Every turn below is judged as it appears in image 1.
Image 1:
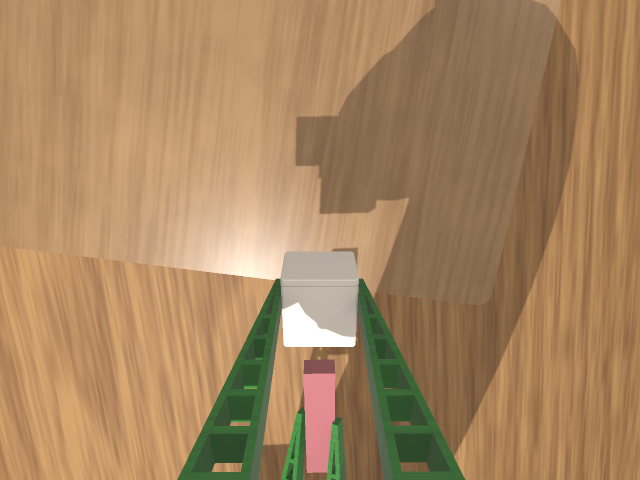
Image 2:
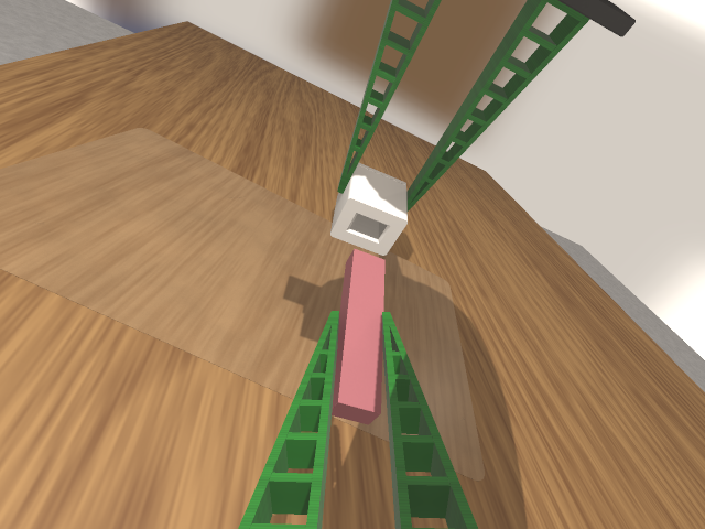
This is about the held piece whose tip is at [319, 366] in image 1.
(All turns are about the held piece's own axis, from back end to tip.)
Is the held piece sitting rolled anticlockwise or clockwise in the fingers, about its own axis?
Anticlockwise

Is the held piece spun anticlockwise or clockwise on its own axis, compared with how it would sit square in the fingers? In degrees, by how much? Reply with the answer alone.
Anticlockwise, 23°
